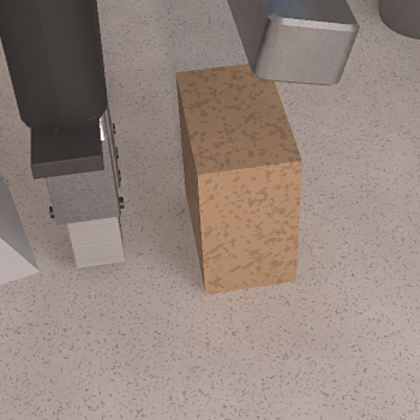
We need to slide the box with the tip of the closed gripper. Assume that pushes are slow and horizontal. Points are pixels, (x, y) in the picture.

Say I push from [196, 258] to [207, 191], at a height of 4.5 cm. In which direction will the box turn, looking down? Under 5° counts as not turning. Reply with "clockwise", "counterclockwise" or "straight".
clockwise
